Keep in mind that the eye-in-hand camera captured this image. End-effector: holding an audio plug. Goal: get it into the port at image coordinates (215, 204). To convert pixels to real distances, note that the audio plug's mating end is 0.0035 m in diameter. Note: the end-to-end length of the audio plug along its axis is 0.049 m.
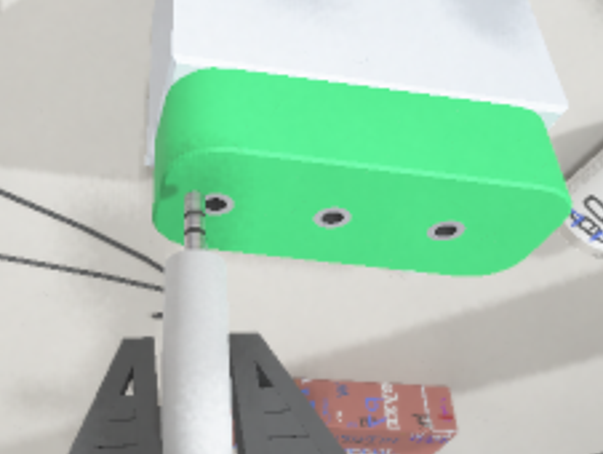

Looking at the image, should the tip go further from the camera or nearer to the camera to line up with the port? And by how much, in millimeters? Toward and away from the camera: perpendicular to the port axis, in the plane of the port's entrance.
8 mm further
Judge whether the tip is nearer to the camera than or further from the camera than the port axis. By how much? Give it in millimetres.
8 mm nearer
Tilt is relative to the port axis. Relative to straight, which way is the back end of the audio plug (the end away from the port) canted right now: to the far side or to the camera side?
Camera side
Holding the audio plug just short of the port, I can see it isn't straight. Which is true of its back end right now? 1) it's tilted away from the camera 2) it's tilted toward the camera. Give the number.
2
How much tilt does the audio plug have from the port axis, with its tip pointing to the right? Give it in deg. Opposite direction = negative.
0
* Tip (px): [194, 195]
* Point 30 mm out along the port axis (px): [218, 365]
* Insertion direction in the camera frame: [0.04, -0.80, 0.60]
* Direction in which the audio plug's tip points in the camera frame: [0.03, -0.77, 0.63]
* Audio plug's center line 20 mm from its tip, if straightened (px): [194, 303]
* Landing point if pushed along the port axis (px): [194, 179]
